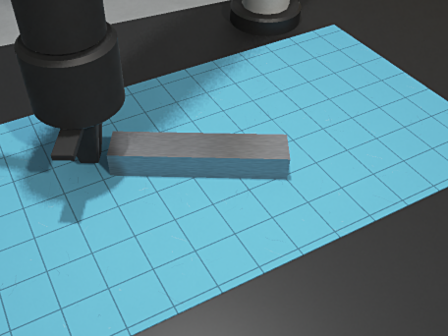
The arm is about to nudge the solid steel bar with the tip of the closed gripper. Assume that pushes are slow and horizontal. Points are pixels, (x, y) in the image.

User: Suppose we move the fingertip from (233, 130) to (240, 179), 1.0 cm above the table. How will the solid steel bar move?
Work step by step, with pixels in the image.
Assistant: In the image, it goes mostly down.
The center of mass is at (198, 154).
The push's line passes right of the center of mass.
Pushing down, right of the center of mass, turns it clockwise.
Answer: It slides, and turns clockwise by about 35° (seen from above).
